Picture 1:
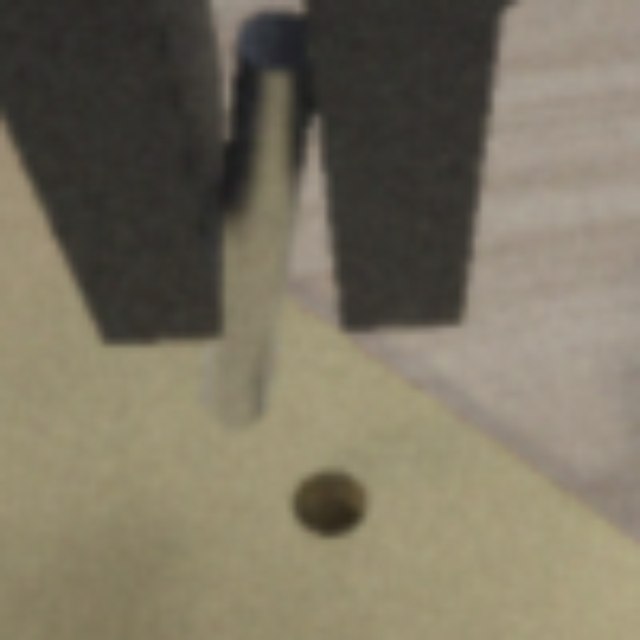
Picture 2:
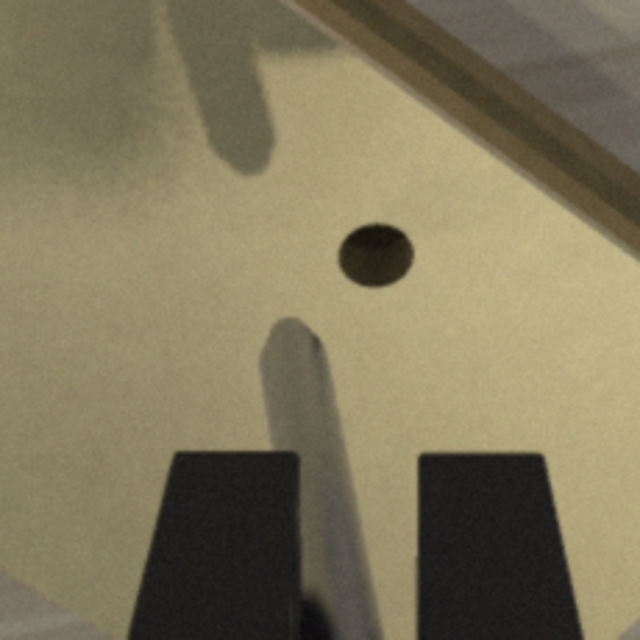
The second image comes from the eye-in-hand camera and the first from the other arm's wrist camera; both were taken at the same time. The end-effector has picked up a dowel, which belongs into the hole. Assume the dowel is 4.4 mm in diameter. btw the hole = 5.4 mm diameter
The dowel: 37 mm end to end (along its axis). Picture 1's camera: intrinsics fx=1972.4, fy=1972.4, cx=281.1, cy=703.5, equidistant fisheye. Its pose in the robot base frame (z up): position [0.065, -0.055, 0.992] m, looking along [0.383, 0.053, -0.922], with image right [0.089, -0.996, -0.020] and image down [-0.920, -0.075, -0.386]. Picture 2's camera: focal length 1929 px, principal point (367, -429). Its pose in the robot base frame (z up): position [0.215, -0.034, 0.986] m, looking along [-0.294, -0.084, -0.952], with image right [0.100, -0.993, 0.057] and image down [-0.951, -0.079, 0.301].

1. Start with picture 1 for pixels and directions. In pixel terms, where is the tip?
(234, 417)
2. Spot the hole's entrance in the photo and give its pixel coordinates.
(330, 503)
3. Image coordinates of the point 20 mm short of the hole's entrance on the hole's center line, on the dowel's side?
(331, 345)
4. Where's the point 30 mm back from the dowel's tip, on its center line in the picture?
(269, 126)
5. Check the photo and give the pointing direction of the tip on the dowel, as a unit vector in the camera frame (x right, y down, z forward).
[-0.08, 0.38, 0.92]
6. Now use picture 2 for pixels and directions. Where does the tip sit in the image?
(288, 332)
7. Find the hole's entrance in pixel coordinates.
(376, 255)
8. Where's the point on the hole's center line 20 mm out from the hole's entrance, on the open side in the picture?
(396, 468)
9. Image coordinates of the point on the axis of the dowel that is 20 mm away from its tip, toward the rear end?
(331, 576)
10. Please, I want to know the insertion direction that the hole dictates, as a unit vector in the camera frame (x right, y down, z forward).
[-0.06, -0.30, 0.95]
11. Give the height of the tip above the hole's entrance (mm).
9.3 mm
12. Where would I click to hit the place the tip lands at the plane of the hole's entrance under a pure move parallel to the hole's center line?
(285, 241)
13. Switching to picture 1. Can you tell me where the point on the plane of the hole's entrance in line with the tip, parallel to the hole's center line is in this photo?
(239, 486)
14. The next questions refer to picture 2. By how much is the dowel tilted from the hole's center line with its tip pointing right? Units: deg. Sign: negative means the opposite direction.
-6
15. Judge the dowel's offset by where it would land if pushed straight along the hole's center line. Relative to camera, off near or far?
Near
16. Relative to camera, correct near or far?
Far
